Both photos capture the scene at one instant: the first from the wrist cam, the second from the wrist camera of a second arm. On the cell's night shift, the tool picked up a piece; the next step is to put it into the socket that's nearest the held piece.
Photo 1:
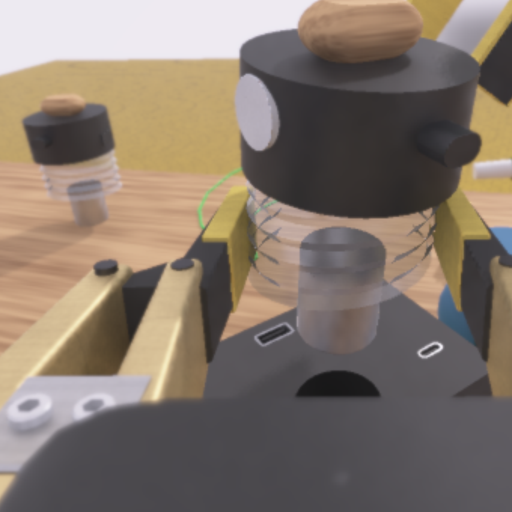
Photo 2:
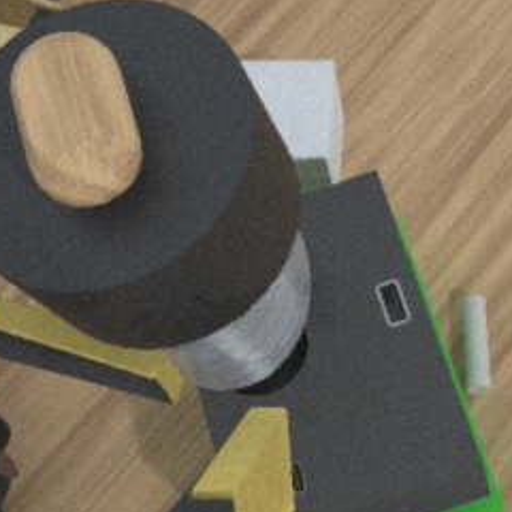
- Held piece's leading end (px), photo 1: (336, 327)
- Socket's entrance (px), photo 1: (337, 402)
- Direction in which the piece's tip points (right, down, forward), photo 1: [-0.06, 0.88, 0.47]
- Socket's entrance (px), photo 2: (259, 349)
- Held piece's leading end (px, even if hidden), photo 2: (253, 315)
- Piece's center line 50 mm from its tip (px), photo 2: (176, 230)
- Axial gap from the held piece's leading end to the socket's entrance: 25.6 mm
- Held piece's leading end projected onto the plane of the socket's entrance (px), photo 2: (279, 354)
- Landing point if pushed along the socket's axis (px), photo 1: (337, 387)

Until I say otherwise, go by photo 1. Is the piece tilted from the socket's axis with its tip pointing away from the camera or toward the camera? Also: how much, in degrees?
Away, 1°

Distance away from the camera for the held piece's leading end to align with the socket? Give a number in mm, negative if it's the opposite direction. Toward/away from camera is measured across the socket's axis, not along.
-6.3

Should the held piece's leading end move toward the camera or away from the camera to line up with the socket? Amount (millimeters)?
Toward, 6.3 mm

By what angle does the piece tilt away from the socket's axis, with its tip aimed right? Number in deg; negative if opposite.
-5

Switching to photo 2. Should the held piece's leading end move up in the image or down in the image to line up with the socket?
Up

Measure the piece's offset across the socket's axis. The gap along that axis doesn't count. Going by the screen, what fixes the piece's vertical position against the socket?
Bring it higher
